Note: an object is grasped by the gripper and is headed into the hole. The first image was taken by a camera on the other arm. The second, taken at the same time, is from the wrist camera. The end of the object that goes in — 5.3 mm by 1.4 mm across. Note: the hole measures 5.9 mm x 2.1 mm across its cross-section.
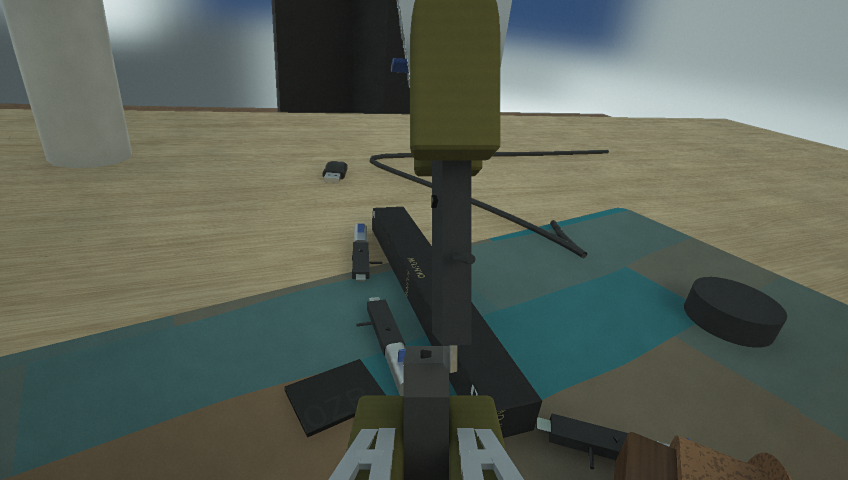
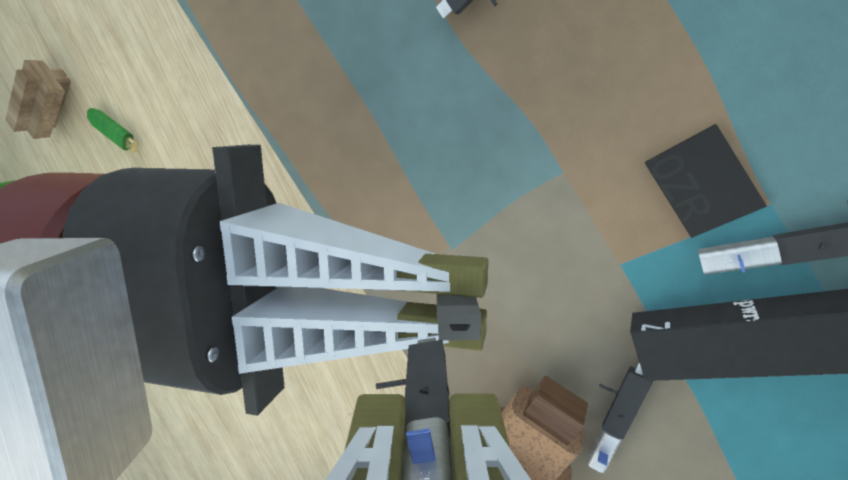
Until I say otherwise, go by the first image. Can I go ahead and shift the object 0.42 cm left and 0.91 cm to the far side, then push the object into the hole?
No. Turn the object 10° clockwise, as seen from its back end. Then make that move, and slide it straight in.
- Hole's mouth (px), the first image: (426, 353)
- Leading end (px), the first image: (450, 368)
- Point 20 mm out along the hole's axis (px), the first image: (426, 245)
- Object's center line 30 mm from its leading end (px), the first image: (450, 185)
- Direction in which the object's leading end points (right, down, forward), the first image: [0.00, 1.00, 0.00]
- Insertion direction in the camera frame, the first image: [0.00, 1.00, 0.00]
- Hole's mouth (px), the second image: (459, 327)
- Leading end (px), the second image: (426, 340)
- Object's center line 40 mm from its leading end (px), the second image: (427, 441)
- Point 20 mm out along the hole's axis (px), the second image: (466, 366)
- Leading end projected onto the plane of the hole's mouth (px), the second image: (426, 340)
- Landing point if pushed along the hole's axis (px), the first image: (450, 369)
